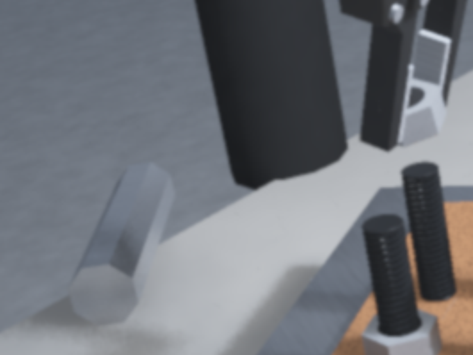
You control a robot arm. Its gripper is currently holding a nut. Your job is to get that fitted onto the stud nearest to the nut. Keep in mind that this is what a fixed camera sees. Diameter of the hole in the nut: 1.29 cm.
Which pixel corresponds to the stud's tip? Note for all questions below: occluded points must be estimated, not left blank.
(419, 168)
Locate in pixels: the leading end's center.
(412, 126)
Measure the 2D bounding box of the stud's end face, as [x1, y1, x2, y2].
[400, 161, 438, 176]
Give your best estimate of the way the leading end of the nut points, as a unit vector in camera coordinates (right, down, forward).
[0.27, 0.79, 0.55]
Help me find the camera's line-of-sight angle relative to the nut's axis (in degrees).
59°
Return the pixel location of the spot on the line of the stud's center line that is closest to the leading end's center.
(415, 139)
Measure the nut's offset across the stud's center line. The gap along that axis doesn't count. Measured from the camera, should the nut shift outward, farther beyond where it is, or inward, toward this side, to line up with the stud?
Inward
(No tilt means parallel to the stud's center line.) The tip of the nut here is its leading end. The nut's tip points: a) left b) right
b
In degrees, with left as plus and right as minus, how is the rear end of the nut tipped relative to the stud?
+7°
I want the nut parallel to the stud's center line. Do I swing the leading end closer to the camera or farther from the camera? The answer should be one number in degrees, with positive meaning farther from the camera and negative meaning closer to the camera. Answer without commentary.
-11
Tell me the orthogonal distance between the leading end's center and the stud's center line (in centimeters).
1.11 cm
